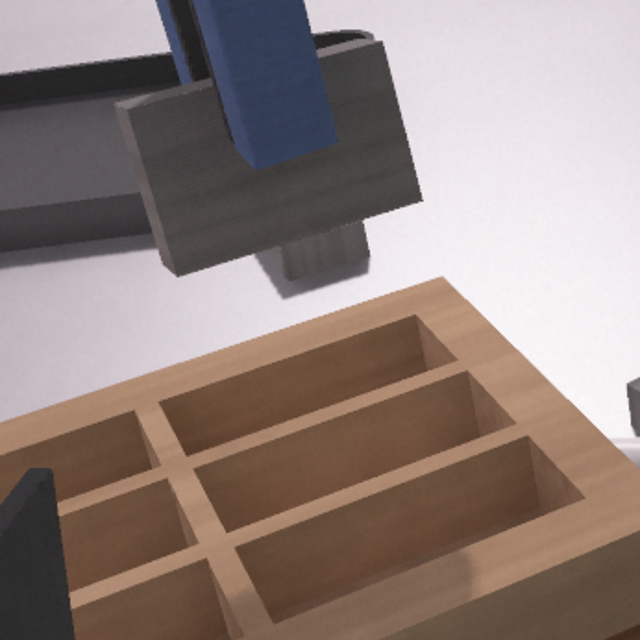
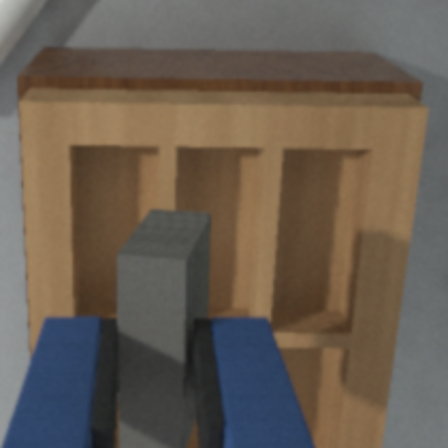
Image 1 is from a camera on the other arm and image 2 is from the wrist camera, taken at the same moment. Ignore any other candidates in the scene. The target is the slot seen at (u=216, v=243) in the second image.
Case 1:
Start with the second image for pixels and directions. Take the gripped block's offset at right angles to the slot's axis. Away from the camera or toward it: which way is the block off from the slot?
toward

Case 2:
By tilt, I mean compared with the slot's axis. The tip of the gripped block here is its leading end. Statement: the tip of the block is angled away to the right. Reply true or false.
true

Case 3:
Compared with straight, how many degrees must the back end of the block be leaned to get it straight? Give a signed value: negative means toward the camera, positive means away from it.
+2°

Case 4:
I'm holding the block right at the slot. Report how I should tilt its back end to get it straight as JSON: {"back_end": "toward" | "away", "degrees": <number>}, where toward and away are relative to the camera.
{"back_end": "away", "degrees": 2}

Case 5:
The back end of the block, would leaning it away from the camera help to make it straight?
Yes

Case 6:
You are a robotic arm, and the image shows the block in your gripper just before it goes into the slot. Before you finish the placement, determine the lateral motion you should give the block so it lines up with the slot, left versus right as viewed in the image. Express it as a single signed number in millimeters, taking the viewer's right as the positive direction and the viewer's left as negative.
+7.5 mm
